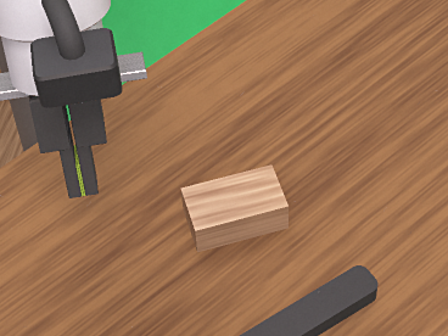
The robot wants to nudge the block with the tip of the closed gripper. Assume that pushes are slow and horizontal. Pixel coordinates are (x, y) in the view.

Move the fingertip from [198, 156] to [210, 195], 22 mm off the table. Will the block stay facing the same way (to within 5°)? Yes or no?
No
